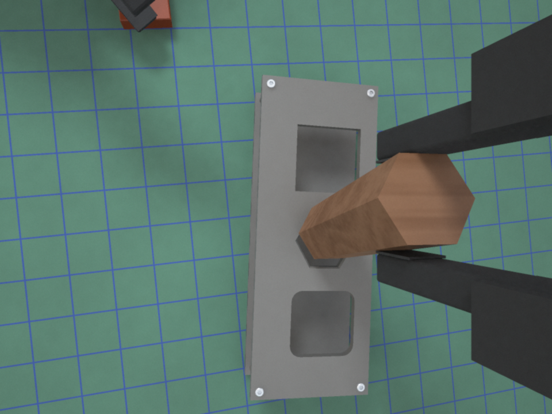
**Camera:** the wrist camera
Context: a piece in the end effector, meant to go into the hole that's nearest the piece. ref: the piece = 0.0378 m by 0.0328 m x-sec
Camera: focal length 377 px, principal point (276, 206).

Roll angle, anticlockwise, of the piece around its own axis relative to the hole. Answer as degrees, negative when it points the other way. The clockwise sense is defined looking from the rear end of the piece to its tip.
2

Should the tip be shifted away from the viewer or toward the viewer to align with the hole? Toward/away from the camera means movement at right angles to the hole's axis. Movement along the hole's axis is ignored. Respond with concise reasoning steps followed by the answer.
Tip at (327, 232), hole at (325, 241)
Gap along the axis ≈ 4.6 mm
Pushed straight in, it lands at (324, 232)
Its miss has a component of 2.8 px toward the viewer
Scale that way ≈ 1.47 px/mm
Offset = 2.8 / 1.47 = 1.9 mm
Answer: Away

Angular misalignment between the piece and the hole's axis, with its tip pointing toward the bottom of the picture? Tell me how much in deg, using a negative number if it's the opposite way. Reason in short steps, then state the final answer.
Tip at (327, 232)
50 mm back along its center line: (357, 222)
If it were straight, that would be at (356, 239)
The difference has a component of 16.4 px toward the top of the picture
At about 1.95 px/mm, that's 16.4 / 1.95 = 8.4 mm
Its rear end leans asin(8.4 / 50) = 10° that way, so its tip points toward the bottom of the picture
Answer: 10

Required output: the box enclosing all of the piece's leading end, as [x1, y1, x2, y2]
[300, 207, 353, 258]

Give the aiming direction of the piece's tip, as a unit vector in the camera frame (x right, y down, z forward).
[-0.18, 0.18, 0.97]

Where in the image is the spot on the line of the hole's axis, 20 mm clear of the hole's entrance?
(335, 244)

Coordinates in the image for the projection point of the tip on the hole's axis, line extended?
(327, 242)
